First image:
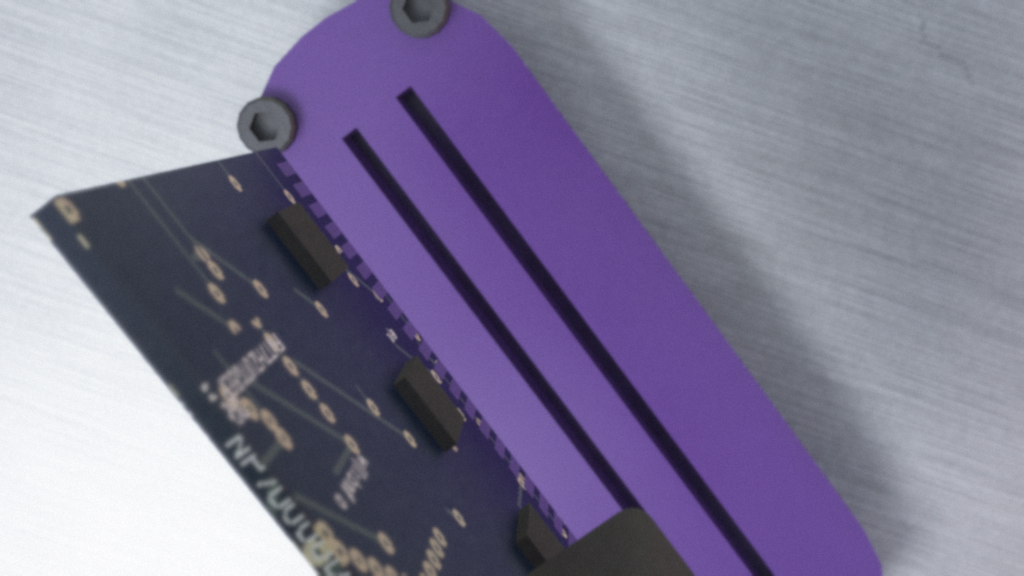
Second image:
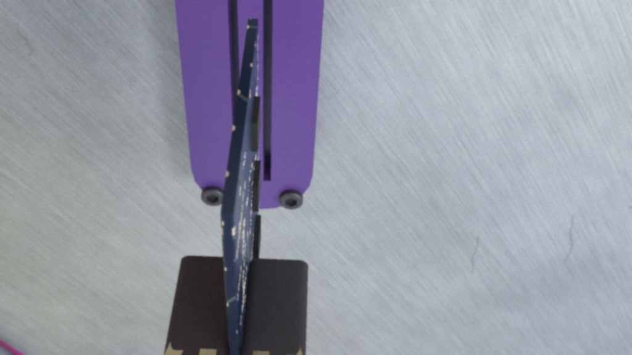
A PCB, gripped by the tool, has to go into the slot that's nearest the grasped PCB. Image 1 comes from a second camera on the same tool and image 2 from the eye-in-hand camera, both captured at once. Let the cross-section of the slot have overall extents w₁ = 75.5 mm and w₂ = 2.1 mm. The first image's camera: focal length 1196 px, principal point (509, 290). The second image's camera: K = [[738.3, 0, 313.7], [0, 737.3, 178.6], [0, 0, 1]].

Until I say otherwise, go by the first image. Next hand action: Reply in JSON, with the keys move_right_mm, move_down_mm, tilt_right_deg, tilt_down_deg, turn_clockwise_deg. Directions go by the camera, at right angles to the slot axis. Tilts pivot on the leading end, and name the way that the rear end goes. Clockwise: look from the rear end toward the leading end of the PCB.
{"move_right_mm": -0.1, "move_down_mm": 0.1, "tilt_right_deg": 0, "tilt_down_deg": 0, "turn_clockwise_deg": 0}
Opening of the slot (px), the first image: (549, 398)
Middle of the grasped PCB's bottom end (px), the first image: (546, 514)
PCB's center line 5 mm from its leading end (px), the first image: (546, 537)
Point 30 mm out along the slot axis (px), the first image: (547, 484)
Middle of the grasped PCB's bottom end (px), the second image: (255, 182)
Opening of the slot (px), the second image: (267, 66)
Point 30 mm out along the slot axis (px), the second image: (258, 154)
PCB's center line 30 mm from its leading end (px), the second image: (242, 308)
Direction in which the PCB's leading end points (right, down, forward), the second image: [0.02, -0.70, 0.71]
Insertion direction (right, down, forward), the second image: [0.02, -0.70, 0.71]
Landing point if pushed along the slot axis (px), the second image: (266, 66)
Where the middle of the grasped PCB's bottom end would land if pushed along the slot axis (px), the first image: (550, 398)
